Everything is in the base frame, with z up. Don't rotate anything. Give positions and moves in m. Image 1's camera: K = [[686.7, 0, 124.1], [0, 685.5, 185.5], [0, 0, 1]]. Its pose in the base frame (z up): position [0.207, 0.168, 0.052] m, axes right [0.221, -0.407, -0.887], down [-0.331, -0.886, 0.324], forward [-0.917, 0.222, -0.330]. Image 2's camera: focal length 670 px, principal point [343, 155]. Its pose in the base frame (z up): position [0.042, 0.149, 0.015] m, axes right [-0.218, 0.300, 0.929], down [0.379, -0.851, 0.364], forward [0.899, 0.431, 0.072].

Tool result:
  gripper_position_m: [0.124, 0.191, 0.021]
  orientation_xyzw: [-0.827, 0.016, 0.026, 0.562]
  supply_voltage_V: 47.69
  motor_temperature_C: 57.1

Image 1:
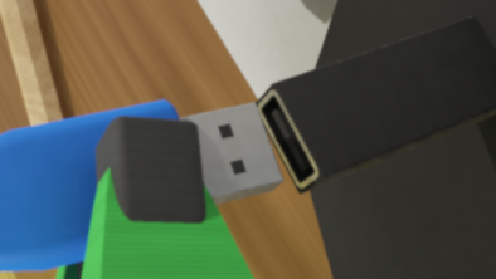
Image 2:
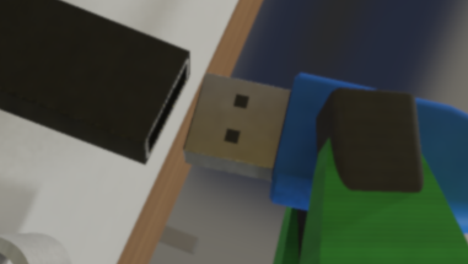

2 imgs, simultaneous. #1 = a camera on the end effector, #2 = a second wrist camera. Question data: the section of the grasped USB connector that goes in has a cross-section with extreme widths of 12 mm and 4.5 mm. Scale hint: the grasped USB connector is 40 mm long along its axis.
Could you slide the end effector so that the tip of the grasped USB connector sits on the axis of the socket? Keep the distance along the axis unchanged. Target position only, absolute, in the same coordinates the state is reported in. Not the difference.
[0.124, 0.191, 0.021]

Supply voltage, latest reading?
47.69 V
